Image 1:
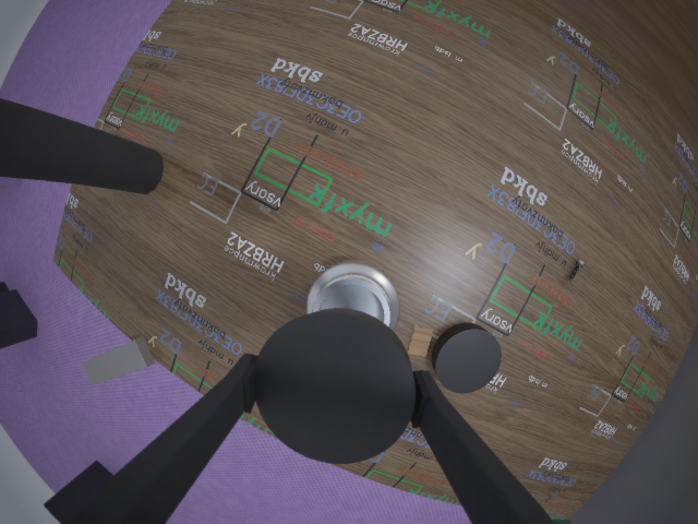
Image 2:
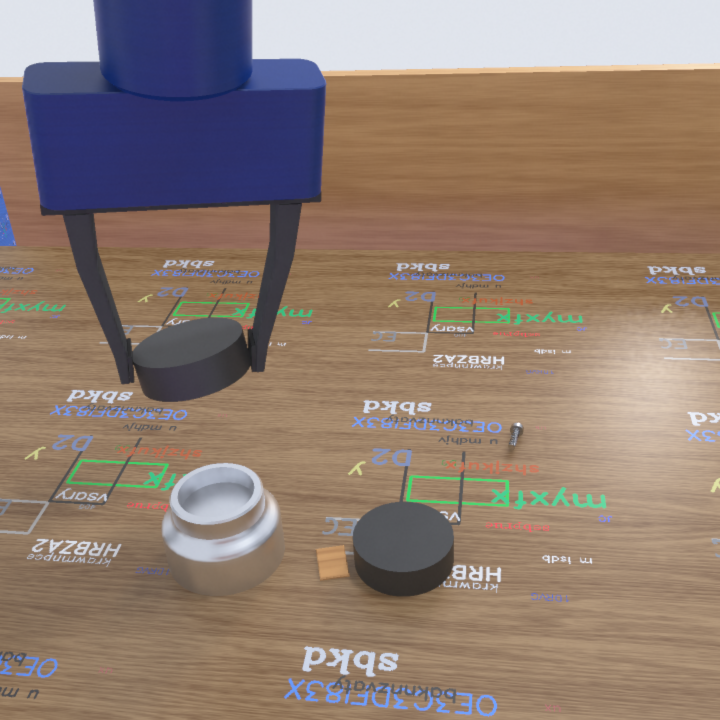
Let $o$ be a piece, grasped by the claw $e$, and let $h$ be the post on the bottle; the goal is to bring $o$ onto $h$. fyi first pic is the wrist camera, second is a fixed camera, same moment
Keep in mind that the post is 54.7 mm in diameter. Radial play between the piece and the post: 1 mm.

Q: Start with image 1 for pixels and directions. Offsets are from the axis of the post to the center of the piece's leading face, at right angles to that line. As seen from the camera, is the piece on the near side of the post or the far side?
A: far
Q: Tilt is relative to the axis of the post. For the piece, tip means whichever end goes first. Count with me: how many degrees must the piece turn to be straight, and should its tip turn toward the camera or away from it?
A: 7 degrees, toward the camera.
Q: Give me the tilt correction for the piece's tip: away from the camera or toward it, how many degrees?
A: Toward the camera, 7°
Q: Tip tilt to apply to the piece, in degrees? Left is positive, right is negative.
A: +7°
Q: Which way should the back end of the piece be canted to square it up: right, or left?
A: It should be canted right.
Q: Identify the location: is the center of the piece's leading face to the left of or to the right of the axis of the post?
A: Right
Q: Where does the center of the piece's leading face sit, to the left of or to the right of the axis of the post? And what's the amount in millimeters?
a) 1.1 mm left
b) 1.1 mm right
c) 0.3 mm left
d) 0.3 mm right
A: b
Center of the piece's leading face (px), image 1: (340, 378)
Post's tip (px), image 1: (351, 317)
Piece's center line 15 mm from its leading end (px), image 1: (332, 390)
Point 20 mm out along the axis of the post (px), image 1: (349, 325)
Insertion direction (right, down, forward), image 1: [0.07, -0.08, 0.99]
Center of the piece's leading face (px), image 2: (196, 374)
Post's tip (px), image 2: (216, 491)
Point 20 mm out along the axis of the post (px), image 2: (211, 464)
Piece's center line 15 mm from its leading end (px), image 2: (189, 349)
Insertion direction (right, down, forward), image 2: [0.06, 0.85, 0.52]
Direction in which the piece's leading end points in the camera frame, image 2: [0.19, 0.89, 0.41]
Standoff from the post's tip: 83.9 mm
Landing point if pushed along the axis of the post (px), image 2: (218, 495)
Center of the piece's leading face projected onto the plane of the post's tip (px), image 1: (351, 323)
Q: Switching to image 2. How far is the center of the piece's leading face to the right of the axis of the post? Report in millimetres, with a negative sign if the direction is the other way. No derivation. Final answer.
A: 0.7
